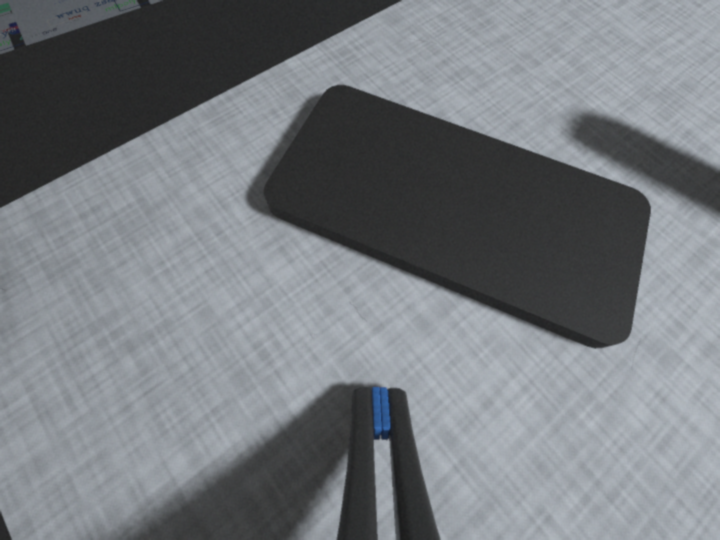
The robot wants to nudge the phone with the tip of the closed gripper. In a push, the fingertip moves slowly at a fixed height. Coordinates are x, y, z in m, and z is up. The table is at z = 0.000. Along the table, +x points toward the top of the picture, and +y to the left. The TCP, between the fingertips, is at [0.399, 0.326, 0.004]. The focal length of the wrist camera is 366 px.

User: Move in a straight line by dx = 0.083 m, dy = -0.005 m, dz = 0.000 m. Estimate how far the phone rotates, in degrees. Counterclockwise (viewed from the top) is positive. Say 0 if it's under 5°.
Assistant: -26

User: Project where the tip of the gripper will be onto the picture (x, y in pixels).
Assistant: [387, 176]
